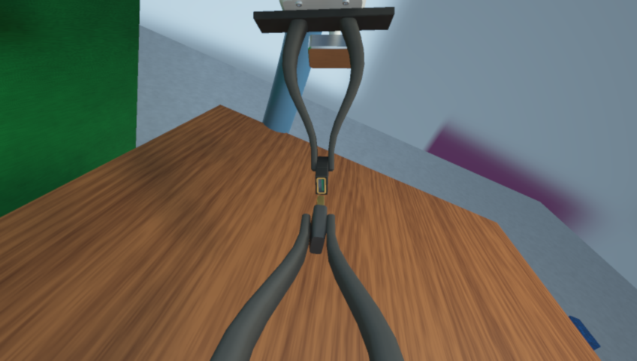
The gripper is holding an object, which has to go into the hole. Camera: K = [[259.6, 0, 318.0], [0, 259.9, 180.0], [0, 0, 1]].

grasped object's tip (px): x=319, y=202
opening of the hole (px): x=321, y=185
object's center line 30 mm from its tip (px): x=317, y=235
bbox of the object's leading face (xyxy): [315, 194, 324, 209]
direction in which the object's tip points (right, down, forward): [0.04, -0.58, 0.81]
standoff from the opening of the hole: 22.5 mm
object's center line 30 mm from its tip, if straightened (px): x=316, y=233
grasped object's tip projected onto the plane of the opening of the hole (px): x=321, y=184
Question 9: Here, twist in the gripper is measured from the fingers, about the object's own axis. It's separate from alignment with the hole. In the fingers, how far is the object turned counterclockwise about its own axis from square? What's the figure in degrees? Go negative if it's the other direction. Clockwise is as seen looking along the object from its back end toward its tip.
-10
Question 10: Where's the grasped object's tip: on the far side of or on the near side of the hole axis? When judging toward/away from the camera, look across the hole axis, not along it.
near side
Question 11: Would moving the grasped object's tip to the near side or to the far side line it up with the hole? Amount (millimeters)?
far side, 1.4 mm
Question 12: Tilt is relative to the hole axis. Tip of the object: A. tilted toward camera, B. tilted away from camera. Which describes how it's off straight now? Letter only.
A
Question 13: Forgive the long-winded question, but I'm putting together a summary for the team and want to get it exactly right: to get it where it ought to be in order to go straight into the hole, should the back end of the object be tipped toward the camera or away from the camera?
Toward
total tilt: 4°
